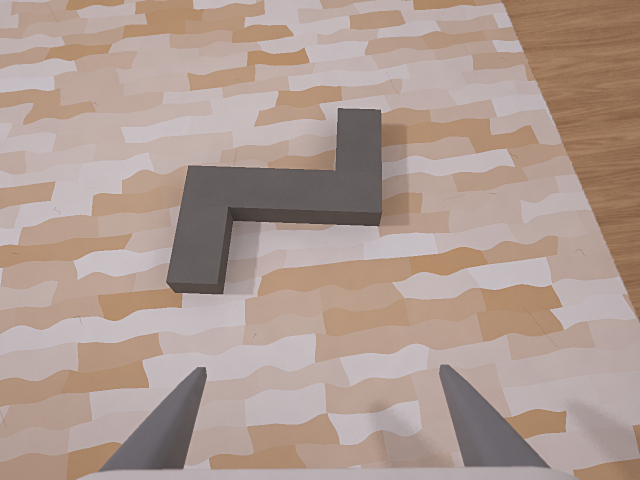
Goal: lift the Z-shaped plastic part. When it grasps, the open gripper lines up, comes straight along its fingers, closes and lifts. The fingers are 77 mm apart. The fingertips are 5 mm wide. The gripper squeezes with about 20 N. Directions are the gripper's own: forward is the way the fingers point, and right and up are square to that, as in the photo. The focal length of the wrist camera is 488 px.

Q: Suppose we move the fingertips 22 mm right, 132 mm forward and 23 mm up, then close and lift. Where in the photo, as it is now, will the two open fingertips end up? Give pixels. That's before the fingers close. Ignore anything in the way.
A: [291, 182] and [430, 180]

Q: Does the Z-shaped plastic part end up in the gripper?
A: No.
